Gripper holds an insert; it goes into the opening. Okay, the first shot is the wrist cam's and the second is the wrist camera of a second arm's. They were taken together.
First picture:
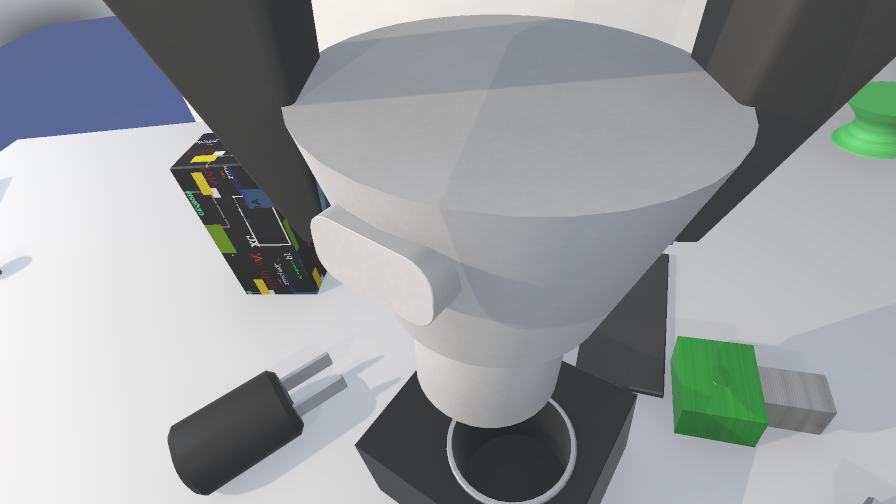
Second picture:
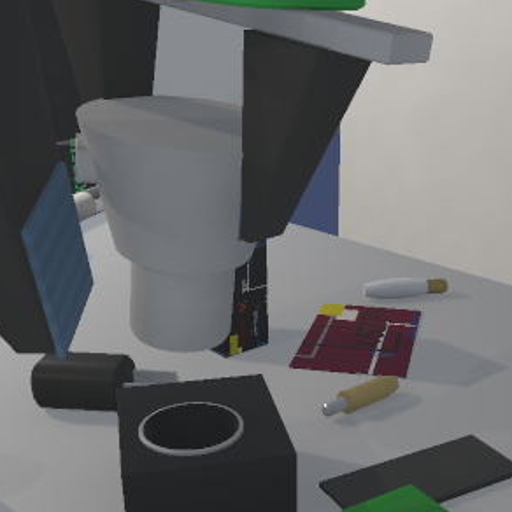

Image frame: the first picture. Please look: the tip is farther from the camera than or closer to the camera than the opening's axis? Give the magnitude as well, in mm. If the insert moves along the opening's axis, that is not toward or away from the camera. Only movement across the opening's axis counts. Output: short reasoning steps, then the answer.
The first picture: tip at (486, 366), opening at (510, 439)
The second picture: tip at (180, 329), opening at (191, 425)
Let g be the gap along the axis, d the offset away from the first picture's camera, and s the offset to the right in the first picture
s ≈ -3.3 mm
In the first picture it looks 15.1 mm out along the axis: 0.44 g + 0.9 d + 0.02 s = 15.1
In the second picture it looks 29.5 mm out along the axis: 0.88 g + 0.32 d - 0.36 s = 29.5
Solving: g = 31.7 mm, d = 1.4 mm
=> Farther, 1.4 mm
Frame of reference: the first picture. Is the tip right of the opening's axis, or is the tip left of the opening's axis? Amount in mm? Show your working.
Tip at (486, 366), opening at (510, 439)
Gap along the axis ≈ 31.9 mm
Pushed straight in, it lands at (496, 436)
Its miss has a component of 12.7 px left
Scale that way ≈ 3.87 px/mm
Offset = 12.7 / 3.87 = 3.3 mm
=> Left, 3.3 mm
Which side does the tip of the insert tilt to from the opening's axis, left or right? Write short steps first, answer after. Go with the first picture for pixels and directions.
Tip at (486, 366)
50 mm back along its center line: (503, 166)
If it were straight, that would be at (455, 171)
The difference has a component of 48.2 px right
At about 6.81 px/mm, that's 48.2 / 6.81 = 7.1 mm
Its rear end leans asin(7.1 / 50) = 8° that way, so its tip points left
=> Left
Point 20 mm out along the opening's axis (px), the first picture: (505, 398)
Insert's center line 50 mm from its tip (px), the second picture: (187, 168)
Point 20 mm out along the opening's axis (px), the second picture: (187, 368)
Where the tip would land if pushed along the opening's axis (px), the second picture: (187, 421)
